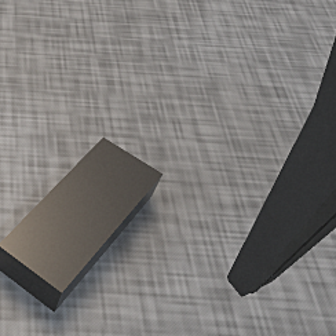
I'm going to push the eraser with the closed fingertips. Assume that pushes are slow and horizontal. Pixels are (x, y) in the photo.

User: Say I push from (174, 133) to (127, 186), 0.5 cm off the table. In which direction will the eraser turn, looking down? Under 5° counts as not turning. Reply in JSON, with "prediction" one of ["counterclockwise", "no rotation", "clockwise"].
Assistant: {"prediction": "no rotation"}
